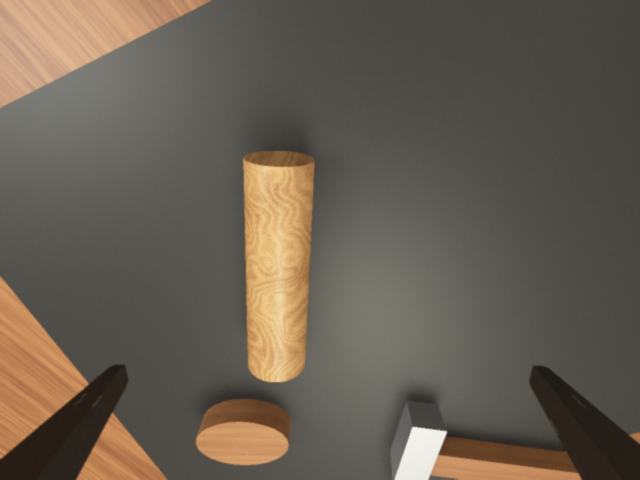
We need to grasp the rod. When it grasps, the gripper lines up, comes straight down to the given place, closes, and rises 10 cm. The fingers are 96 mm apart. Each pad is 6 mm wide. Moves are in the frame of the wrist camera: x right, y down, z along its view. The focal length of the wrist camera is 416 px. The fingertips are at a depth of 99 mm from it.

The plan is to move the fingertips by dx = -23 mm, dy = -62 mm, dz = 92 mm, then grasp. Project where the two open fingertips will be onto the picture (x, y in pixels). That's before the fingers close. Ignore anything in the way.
(169, 173) and (378, 172)

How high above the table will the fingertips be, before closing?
12 mm

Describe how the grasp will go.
It's held firmly, and lifts cleanly.

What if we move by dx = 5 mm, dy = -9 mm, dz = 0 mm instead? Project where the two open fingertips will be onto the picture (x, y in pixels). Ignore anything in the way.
(148, 336) and (552, 336)

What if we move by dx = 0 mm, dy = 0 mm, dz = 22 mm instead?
(162, 347) and (492, 348)

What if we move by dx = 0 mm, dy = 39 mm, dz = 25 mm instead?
(165, 474) and (487, 476)

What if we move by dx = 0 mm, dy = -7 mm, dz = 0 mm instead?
(126, 344) and (530, 344)

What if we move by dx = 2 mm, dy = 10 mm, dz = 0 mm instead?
(134, 413) and (537, 414)

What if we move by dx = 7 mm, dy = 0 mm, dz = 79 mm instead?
(227, 313) and (452, 313)

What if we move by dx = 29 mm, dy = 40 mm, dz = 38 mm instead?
(268, 457) and (560, 459)

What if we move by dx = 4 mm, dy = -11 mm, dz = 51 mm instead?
(203, 296) and (470, 296)
